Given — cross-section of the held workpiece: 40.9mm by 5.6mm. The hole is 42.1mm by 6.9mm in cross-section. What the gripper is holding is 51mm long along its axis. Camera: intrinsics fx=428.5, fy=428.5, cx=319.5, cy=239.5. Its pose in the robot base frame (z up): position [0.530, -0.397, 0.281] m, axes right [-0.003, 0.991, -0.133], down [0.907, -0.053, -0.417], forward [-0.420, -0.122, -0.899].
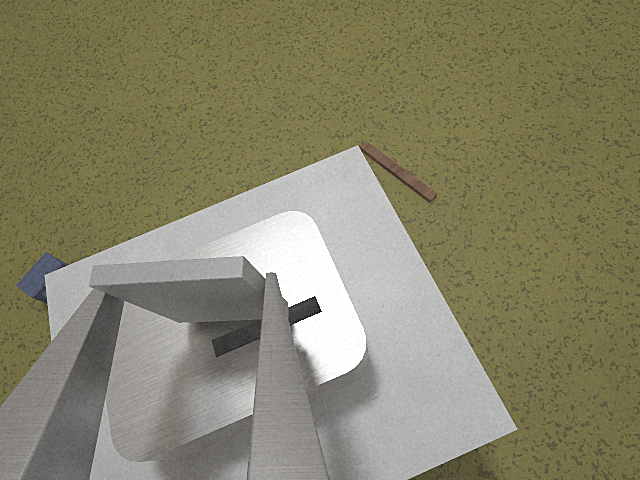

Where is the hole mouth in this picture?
[266, 326]
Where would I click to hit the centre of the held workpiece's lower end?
[233, 312]
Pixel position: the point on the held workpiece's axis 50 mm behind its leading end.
[167, 272]
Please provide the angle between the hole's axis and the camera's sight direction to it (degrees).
20 degrees
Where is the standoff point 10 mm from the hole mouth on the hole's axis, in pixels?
[259, 319]
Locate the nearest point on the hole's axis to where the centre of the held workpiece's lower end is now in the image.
[261, 321]
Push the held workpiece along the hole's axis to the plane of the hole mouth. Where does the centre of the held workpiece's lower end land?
[239, 317]
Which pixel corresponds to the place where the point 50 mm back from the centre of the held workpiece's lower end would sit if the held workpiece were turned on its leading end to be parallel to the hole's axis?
[172, 261]
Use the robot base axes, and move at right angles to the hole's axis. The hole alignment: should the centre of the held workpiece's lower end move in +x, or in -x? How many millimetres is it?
+x, 3.4 mm
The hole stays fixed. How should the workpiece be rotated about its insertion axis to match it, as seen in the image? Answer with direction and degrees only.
counterclockwise 22 degrees
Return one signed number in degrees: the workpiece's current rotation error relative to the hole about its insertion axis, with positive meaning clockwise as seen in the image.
22
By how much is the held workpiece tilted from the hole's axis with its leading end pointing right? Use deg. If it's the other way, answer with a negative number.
1
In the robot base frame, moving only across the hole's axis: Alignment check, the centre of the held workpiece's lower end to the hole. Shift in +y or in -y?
+y
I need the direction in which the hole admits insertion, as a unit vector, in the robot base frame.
[0.00, 0.00, -1.00]
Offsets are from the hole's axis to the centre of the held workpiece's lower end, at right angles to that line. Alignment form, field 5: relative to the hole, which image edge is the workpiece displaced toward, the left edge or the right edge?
Left edge
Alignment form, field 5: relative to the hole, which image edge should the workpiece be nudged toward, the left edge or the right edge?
Right edge
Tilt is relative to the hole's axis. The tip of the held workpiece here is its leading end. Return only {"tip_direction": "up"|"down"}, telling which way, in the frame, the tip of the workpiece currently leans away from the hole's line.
{"tip_direction": "up"}
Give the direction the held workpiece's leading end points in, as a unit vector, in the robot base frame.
[-0.06, 0.02, -1.00]
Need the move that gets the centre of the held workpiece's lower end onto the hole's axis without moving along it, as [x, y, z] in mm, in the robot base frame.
[3.4, 10.7, 0.0]
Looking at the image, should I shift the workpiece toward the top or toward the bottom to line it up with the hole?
Shift it toward the bottom of the image.
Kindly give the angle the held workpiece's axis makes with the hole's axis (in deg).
4 degrees
